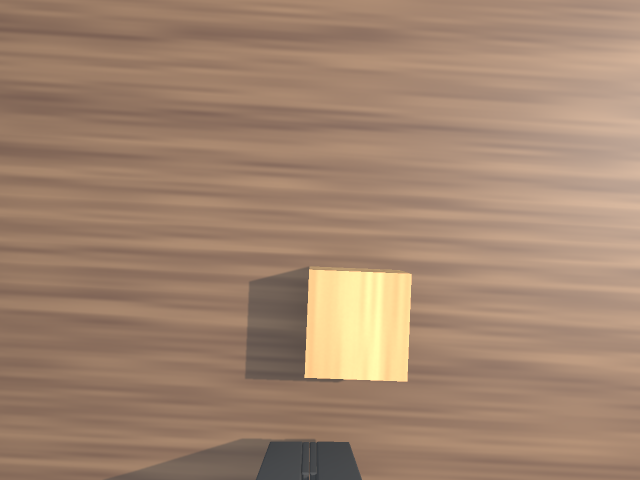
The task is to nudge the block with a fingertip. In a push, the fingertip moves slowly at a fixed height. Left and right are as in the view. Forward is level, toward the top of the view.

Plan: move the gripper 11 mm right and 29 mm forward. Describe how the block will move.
It slides along with almost no turn.

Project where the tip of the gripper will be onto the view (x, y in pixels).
[345, 358]

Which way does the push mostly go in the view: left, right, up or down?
up
